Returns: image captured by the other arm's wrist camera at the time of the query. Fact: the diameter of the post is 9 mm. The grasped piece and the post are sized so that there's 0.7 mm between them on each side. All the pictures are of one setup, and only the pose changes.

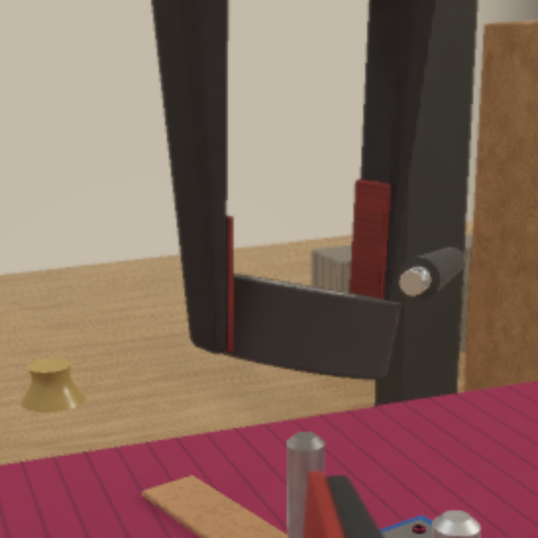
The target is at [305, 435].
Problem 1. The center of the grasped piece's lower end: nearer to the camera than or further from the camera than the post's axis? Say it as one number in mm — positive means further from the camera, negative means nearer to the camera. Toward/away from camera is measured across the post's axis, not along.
4.3

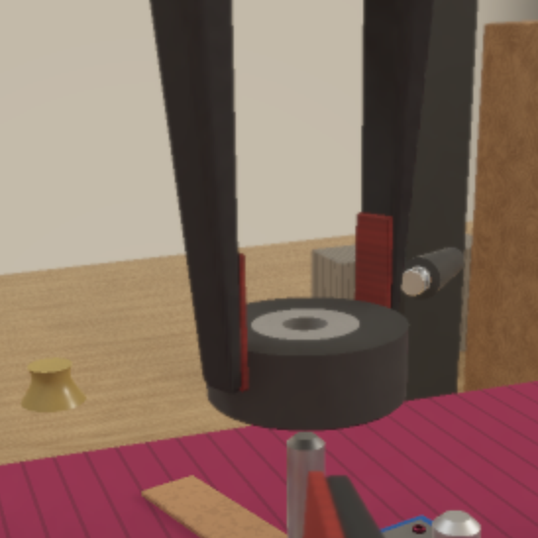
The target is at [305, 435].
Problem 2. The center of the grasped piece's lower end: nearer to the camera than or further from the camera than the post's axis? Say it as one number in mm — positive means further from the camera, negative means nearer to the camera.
0.0

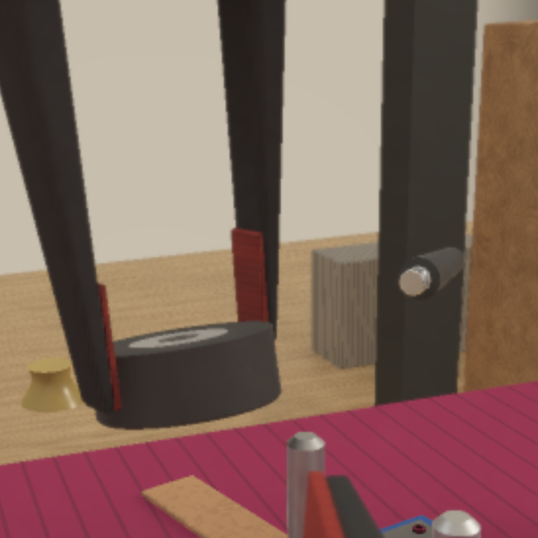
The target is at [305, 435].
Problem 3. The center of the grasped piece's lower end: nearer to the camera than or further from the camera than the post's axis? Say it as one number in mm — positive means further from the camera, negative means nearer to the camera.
8.0

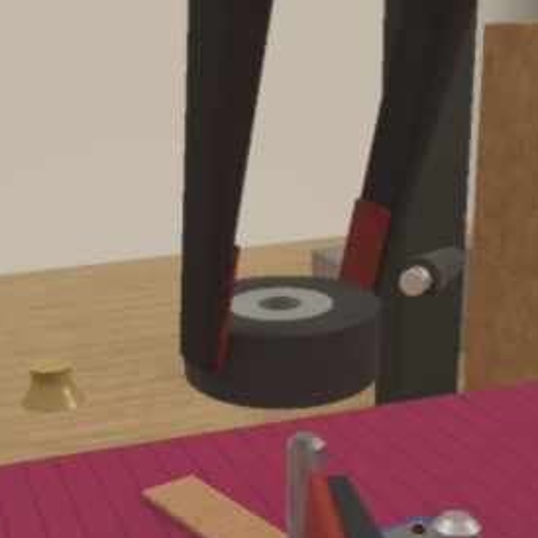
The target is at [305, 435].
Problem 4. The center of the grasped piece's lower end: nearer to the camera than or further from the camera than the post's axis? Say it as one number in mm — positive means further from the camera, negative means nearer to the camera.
6.4

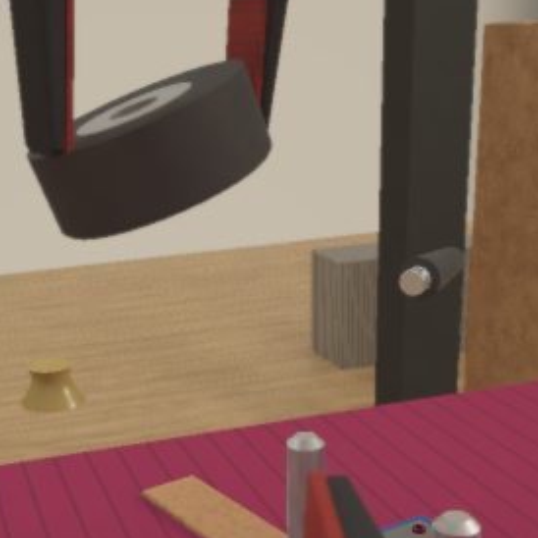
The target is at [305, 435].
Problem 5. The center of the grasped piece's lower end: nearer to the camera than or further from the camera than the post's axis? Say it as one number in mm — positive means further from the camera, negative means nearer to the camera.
-16.8

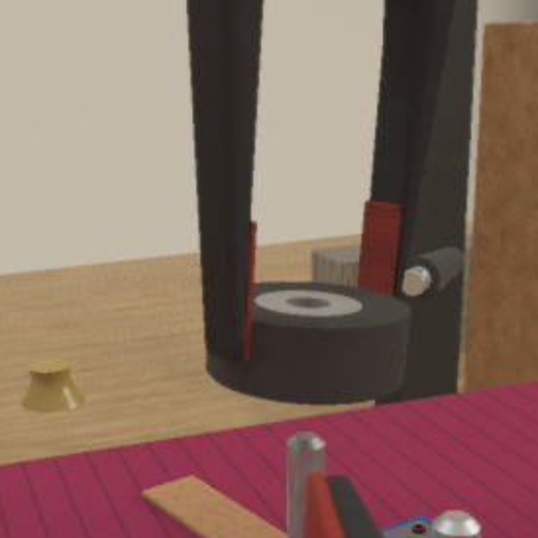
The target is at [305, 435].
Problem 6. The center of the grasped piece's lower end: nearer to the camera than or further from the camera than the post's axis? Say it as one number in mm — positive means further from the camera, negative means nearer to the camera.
3.2
